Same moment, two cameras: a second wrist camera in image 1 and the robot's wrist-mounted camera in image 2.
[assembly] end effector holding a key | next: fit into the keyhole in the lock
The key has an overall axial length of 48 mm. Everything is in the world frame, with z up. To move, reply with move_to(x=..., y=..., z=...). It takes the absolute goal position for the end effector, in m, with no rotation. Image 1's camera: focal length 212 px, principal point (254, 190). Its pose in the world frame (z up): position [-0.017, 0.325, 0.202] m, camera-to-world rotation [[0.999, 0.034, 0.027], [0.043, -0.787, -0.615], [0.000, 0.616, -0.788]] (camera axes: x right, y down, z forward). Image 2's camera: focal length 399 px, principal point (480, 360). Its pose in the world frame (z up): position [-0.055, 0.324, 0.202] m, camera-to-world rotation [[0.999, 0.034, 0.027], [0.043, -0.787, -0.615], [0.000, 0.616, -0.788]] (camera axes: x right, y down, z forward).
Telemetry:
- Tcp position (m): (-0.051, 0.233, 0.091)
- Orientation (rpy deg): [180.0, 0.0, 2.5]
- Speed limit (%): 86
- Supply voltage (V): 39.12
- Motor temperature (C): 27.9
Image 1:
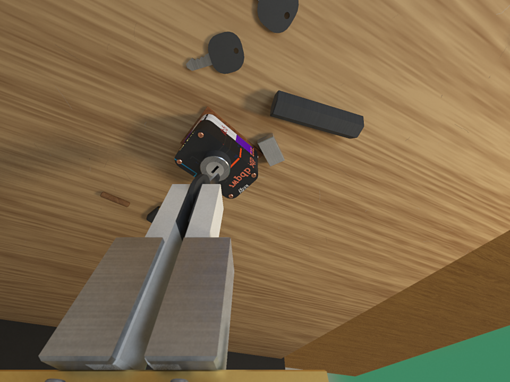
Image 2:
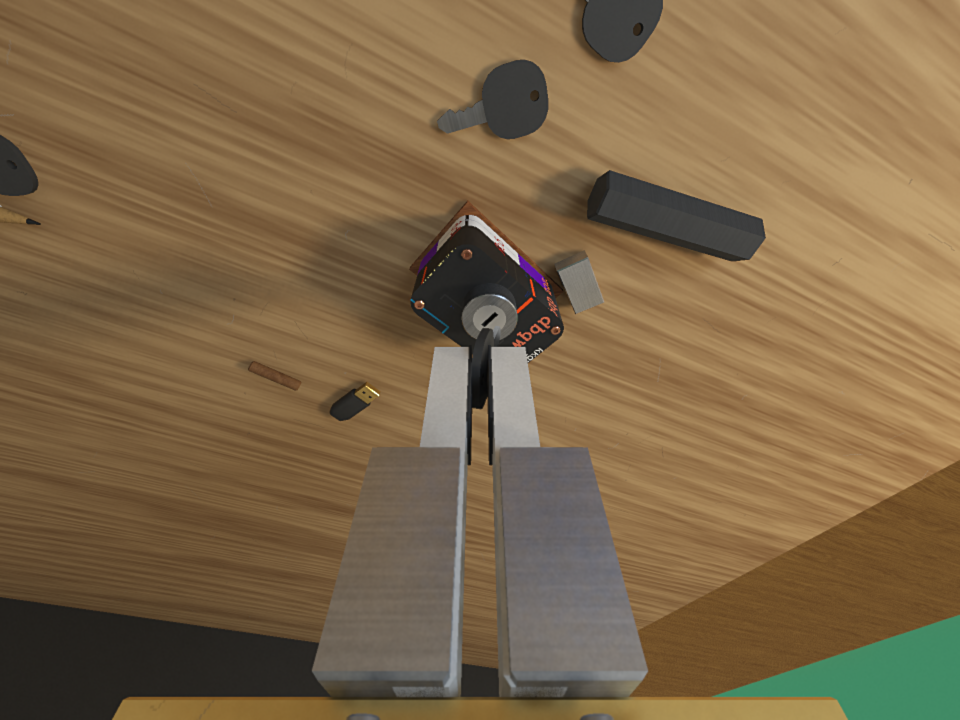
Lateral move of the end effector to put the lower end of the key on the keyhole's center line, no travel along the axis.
move_to(x=-0.055, y=0.235, z=0.091)
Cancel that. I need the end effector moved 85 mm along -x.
move_to(x=-0.136, y=0.233, z=0.091)
